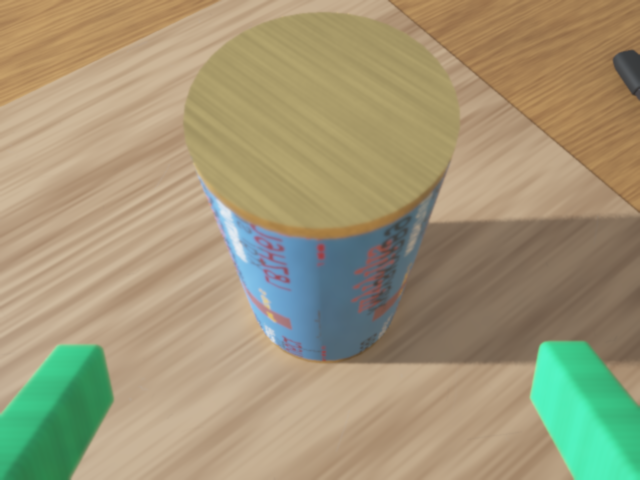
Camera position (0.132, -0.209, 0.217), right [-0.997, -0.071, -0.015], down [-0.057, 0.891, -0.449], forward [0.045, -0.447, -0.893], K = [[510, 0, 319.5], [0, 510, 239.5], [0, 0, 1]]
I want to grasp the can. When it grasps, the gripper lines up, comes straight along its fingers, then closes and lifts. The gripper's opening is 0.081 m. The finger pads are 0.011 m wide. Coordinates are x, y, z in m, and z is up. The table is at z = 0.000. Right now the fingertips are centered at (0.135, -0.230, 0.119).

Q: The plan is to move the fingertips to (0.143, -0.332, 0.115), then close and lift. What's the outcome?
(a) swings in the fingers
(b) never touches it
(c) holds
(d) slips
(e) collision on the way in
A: d

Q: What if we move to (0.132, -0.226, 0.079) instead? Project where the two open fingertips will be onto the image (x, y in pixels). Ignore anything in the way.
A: (175, 424) and (492, 423)

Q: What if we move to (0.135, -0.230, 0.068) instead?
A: (178, 412) and (468, 410)

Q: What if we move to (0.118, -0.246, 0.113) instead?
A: (216, 311) and (597, 309)

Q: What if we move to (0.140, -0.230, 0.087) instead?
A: (139, 399) and (466, 398)
